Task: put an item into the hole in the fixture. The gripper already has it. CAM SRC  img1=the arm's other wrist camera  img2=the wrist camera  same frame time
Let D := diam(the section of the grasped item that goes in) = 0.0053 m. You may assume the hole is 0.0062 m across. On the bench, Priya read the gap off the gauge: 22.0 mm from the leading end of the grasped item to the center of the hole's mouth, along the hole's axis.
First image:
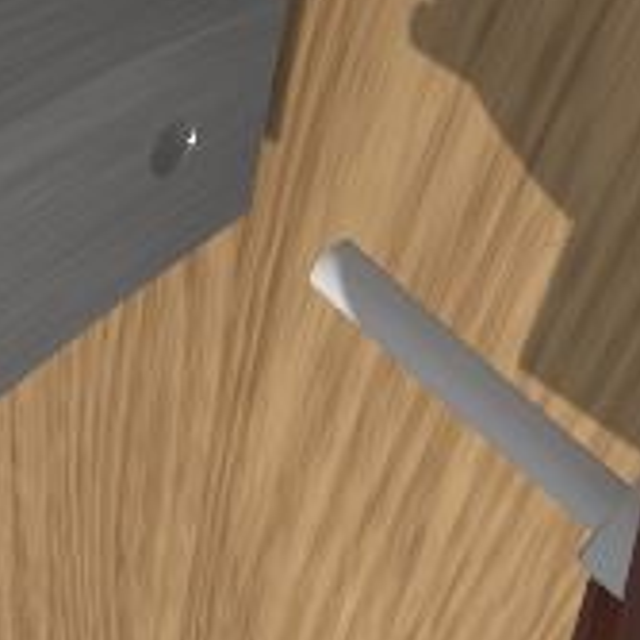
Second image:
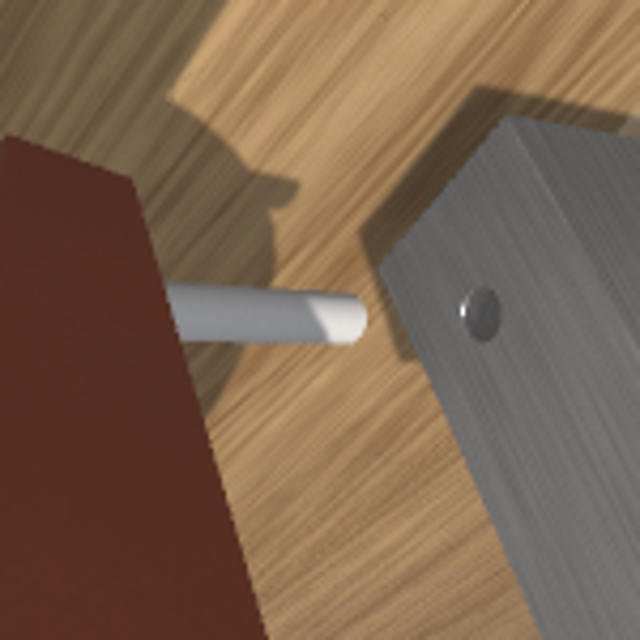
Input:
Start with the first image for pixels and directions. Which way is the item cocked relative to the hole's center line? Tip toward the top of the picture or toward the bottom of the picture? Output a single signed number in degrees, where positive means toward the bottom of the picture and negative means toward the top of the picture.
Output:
-12
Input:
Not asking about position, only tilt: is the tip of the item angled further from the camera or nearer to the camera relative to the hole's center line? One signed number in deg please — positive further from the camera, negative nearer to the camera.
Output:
-1
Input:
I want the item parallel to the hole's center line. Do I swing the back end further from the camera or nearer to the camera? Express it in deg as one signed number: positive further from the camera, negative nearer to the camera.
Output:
-1
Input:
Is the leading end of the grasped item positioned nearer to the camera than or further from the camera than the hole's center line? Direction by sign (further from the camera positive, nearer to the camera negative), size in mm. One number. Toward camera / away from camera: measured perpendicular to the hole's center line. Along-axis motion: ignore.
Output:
-1
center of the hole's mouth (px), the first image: [173, 148]
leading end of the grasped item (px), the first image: [330, 261]
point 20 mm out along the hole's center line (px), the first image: [328, 231]
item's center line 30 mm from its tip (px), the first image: [569, 473]
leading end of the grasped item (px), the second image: [346, 318]
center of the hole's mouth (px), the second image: [481, 314]
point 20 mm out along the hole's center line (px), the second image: [348, 310]
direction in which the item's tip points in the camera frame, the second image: [0.75, 0.06, 0.65]
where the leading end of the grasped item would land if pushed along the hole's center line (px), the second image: [495, 321]
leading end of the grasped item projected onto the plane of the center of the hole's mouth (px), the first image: [158, 167]
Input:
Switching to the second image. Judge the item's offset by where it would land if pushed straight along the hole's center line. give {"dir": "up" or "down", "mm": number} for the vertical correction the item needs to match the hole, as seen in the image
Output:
{"dir": "up", "mm": 1}
